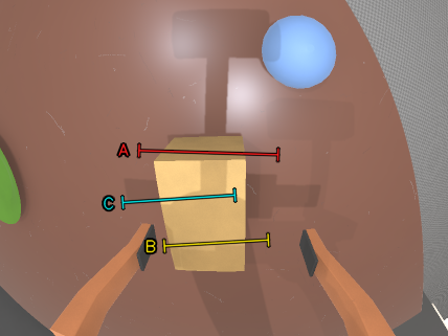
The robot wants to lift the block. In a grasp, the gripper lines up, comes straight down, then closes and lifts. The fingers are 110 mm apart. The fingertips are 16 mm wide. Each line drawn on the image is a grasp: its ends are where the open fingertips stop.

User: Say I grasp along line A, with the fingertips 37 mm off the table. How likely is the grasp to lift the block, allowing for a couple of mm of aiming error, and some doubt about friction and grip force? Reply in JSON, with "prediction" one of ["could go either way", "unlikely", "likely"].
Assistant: {"prediction": "likely"}
